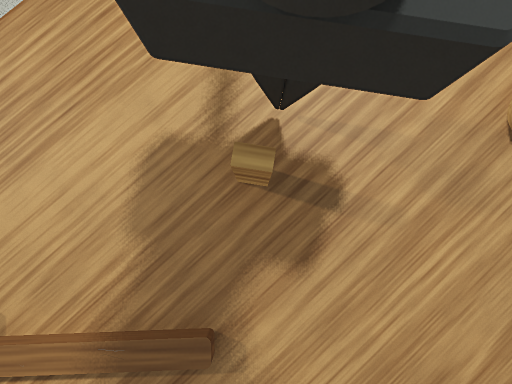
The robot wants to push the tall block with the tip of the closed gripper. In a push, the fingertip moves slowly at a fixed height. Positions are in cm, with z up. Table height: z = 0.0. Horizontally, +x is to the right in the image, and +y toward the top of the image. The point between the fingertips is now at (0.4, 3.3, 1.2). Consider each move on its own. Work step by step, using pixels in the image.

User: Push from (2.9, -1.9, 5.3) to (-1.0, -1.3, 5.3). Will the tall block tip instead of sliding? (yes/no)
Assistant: Center of mass: (253, 167)
Path: (330, 169) to (262, 158)
The push is 5.3 cm up, and the edge of the base is 1.1 cm past the center of mass.
Tipping takes table friction over about 0.2, and most tables have more.
Answer: yes

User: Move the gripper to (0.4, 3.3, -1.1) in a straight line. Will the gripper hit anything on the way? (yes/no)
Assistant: Path of the gripper's tip: (279, 107) to (277, 118)
Height above the table: 1.2 cm to -1.1 cm
After 1.3 cm, a finger hits the table at (275, 114).
Answer: yes
